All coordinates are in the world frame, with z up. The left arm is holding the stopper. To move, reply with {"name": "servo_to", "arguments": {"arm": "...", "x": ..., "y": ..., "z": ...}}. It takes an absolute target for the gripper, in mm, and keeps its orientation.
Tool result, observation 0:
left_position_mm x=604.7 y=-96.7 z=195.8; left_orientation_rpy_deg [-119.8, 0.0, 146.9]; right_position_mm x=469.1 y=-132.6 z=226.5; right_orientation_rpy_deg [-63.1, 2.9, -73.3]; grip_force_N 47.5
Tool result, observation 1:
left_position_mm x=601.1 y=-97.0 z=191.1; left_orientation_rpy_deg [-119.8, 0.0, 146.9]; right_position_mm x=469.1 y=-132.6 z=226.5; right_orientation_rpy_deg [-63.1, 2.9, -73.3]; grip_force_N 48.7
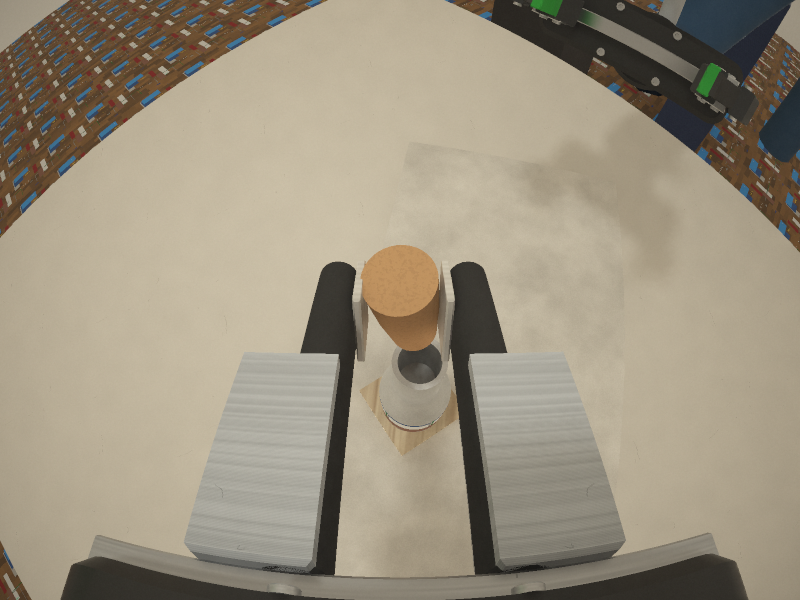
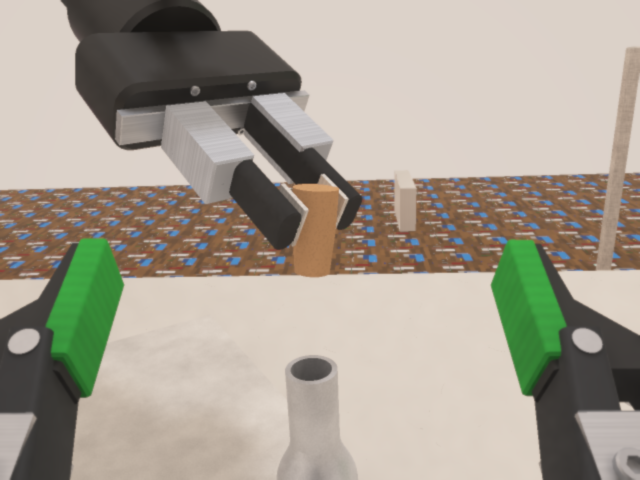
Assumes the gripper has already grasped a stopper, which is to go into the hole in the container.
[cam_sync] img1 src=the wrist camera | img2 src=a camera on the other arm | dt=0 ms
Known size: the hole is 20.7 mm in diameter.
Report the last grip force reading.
48.7 N
